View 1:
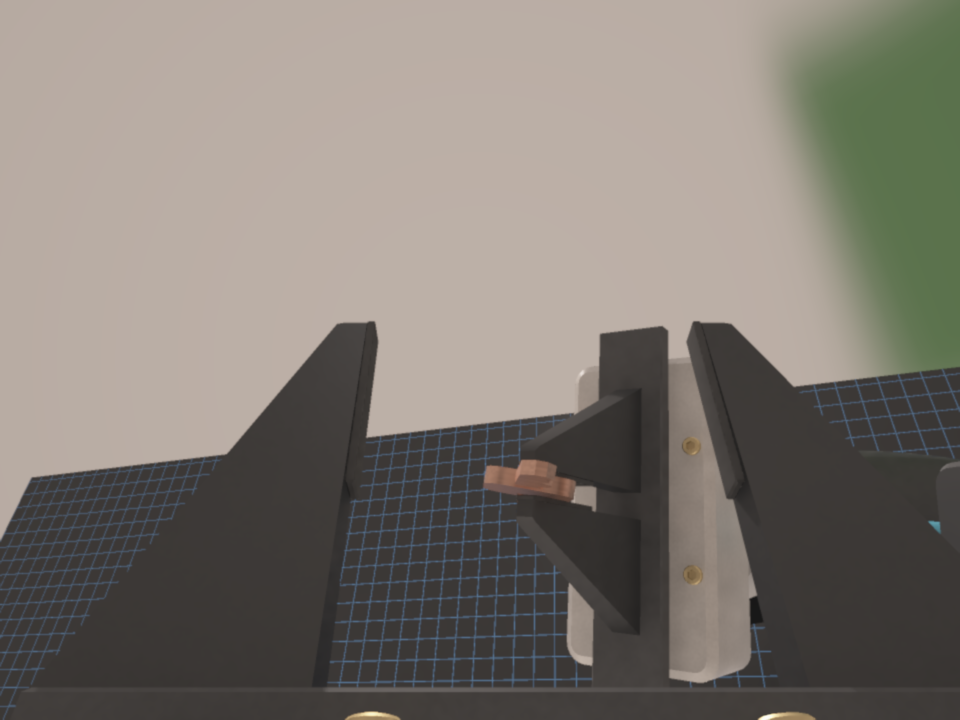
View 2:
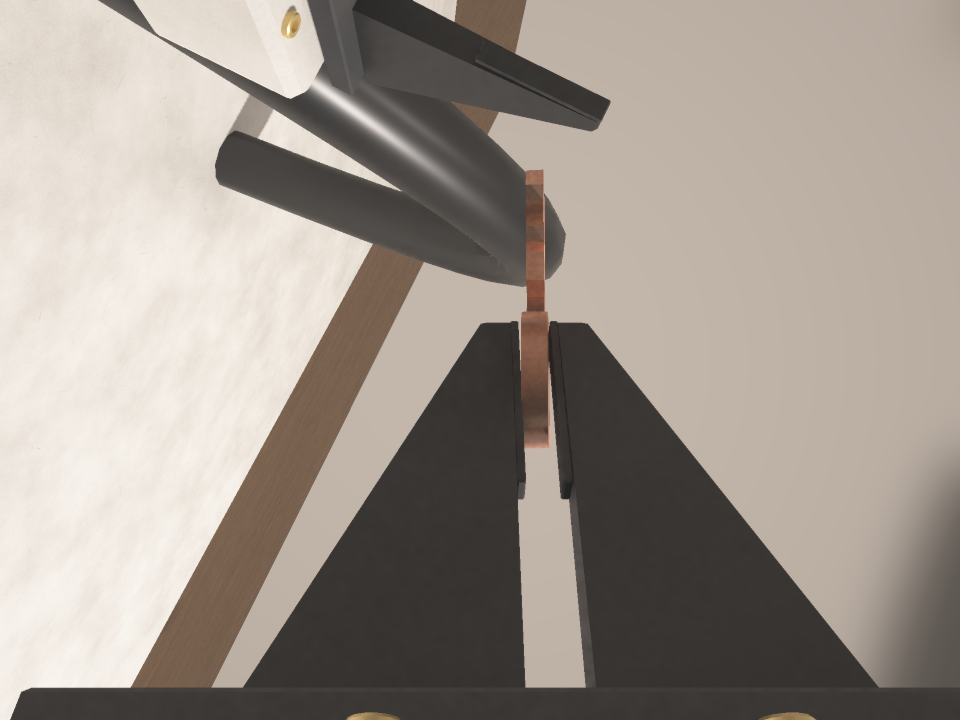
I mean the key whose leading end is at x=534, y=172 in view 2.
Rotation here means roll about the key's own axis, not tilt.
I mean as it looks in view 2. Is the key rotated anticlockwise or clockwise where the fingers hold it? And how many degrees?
anticlockwise, 6°
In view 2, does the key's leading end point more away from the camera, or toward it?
away
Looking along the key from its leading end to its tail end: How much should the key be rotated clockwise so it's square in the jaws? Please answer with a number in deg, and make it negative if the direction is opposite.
-6
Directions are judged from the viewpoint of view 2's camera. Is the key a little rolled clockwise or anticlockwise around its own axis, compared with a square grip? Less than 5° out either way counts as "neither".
anticlockwise
